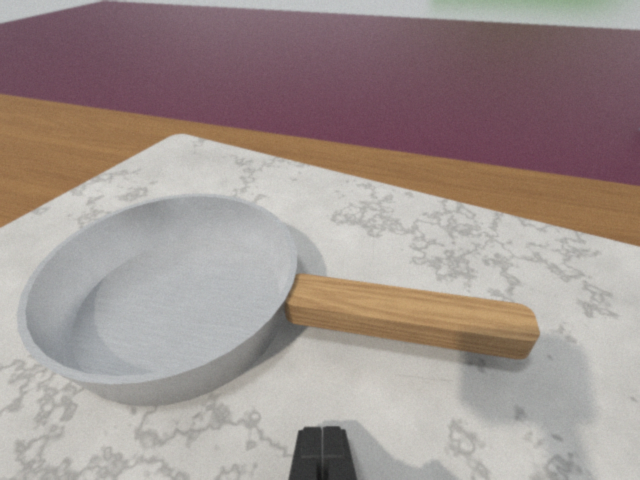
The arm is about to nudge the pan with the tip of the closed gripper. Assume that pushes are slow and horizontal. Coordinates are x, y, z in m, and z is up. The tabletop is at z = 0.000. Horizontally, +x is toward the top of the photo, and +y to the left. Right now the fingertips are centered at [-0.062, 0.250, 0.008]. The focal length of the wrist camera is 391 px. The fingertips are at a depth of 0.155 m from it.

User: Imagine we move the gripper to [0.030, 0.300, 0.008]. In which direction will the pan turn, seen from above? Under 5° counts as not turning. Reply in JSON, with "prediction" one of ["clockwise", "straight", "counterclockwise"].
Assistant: {"prediction": "counterclockwise"}

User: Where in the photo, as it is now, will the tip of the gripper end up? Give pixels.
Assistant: [234, 284]

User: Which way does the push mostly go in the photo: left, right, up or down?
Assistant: up

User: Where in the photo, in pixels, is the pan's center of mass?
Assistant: [194, 295]

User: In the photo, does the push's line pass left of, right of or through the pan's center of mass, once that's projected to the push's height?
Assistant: Right of it

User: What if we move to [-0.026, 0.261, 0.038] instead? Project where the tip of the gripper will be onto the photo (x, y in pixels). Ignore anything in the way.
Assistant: [293, 332]

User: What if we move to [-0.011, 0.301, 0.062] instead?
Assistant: [196, 266]
